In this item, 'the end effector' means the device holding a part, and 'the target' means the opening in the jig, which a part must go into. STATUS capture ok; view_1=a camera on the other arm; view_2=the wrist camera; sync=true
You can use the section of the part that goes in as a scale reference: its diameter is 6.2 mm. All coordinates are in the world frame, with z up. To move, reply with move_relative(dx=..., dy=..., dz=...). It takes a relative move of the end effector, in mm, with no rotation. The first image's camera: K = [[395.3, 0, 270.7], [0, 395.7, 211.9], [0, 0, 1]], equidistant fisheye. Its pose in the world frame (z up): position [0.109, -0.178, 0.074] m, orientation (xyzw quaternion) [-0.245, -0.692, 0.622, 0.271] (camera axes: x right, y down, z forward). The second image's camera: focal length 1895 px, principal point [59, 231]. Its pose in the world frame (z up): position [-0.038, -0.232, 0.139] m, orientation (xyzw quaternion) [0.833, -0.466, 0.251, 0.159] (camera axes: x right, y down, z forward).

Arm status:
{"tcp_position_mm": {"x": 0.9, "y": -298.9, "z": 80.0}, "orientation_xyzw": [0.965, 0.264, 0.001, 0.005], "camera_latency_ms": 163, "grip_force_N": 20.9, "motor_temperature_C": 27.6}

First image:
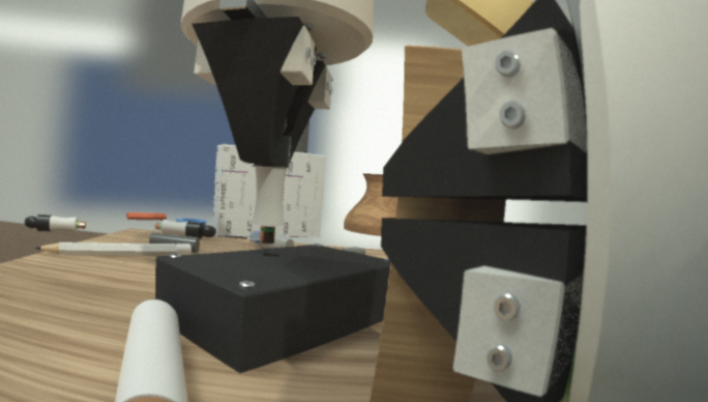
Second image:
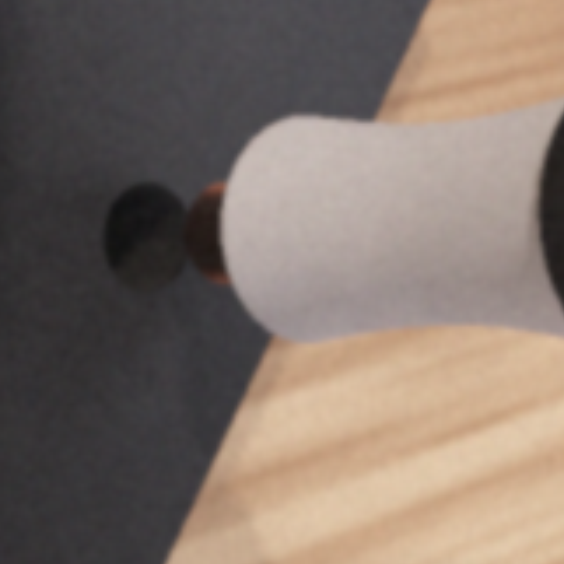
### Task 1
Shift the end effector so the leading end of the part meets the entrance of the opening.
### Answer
move_relative(dx=-1.2, dy=1.3, dz=-5.2)
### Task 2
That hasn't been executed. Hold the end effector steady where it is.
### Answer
move_relative(dx=0.0, dy=0.0, dz=0.0)
